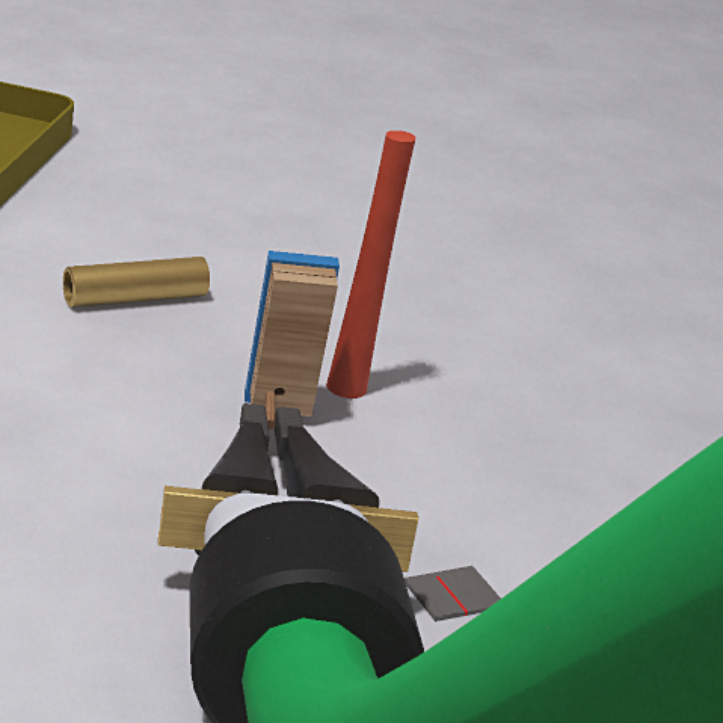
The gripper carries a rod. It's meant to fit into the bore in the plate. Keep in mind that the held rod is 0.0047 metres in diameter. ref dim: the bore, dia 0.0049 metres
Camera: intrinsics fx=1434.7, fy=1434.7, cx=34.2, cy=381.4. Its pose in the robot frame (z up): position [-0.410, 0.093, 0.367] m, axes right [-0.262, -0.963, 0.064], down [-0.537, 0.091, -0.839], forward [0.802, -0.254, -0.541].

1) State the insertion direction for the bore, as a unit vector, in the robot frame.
[0.94, -0.35, 0.00]
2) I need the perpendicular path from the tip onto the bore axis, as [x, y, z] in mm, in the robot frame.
[-1.4, -3.6, 2.1]
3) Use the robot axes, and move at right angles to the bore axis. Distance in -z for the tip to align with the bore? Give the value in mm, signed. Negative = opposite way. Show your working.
Move right ≈ 4.2 mm, along [-0.35, -0.91, 0.22]
Move away from the camera ≈ -1.3 mm, along [-0.08, -0.20, -0.98]
z: 4.2 × 0.22 + -1.3 × -0.98 = 2.2 mm
Answer: -2.2
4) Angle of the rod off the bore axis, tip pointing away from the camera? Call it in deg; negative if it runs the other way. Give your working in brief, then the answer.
If it were straight, the rod would be seen about 33° from end-on
It's seen about 27° from end-on
Its rear end leans 33 - 27 = 6° toward the camera, so its tip points away from the camera
Answer: 6
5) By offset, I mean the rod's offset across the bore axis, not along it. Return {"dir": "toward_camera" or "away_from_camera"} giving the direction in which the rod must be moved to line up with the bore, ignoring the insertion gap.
{"dir": "toward_camera"}
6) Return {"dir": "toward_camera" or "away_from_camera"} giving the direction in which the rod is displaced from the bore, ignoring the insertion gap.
{"dir": "away_from_camera"}
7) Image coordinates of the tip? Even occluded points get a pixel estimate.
(270, 395)
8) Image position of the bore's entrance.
(279, 392)
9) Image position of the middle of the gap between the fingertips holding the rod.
(269, 417)
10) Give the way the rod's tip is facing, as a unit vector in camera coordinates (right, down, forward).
[0.15, -0.44, 0.89]
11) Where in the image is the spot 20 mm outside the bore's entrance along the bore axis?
(281, 416)
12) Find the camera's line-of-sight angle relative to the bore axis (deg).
33°
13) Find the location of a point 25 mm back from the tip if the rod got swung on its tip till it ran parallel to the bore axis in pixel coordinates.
(272, 426)
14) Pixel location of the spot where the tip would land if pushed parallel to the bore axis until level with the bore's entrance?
(270, 395)
